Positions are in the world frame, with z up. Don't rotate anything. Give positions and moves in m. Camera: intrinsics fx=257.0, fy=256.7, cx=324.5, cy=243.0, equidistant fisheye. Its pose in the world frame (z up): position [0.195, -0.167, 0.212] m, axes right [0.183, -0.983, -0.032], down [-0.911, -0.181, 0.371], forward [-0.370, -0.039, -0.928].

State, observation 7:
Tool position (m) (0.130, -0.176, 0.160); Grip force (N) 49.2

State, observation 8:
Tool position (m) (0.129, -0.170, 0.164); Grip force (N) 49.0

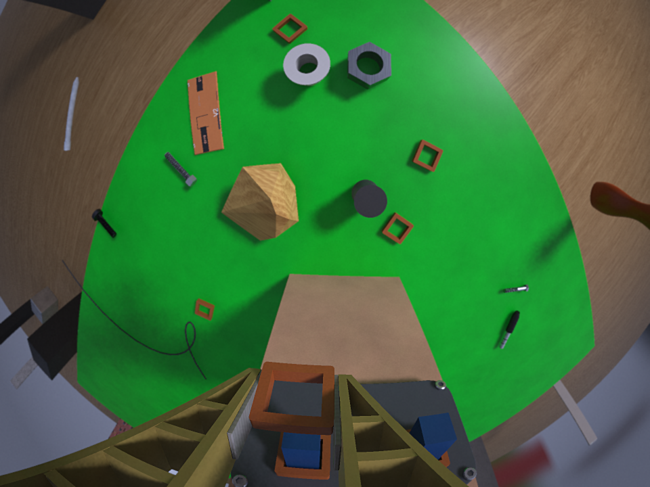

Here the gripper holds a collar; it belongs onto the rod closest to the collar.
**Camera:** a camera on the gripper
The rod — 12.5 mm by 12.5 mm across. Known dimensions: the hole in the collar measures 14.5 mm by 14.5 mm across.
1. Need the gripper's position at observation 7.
(0.130, -0.176, 0.160)
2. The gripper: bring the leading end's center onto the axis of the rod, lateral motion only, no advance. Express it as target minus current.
(0.000, -0.001, 0.000)
